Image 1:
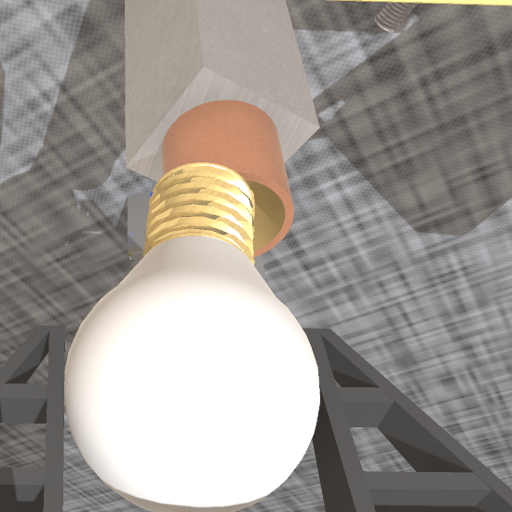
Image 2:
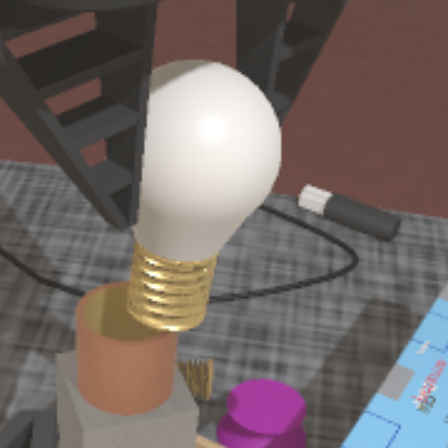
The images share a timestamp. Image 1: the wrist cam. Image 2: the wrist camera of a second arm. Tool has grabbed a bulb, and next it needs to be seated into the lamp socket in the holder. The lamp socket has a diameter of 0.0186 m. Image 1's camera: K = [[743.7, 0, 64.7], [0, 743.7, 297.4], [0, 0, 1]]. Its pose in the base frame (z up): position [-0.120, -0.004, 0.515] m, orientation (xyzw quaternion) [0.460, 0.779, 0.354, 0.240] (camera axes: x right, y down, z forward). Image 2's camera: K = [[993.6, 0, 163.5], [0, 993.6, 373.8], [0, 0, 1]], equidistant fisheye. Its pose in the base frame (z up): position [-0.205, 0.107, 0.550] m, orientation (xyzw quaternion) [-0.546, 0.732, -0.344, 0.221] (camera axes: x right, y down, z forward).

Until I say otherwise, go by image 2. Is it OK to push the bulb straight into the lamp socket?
Not yet. Swing the bulb's tail end 5° left and 4° towards the camera, pivoting on its leading end. Move the bulb 7.8 mm left. Then guide it straight in.
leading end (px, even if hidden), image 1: [201, 200]
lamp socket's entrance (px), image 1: [228, 220]
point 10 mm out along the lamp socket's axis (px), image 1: [234, 264]
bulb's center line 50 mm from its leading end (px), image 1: [181, 478]
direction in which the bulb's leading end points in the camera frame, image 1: [0.17, -0.75, 0.64]
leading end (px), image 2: [165, 309]
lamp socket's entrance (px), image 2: [127, 312]
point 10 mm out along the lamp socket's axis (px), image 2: [129, 273]
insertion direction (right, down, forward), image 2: [-0.05, 0.74, 0.67]
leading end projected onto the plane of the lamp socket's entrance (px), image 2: [165, 313]
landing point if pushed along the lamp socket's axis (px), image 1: [201, 195]

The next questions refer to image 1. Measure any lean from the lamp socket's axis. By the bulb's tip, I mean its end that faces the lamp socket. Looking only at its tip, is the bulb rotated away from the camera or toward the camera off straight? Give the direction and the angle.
Away from the camera, 2°

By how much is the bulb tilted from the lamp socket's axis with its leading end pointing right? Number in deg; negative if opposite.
6
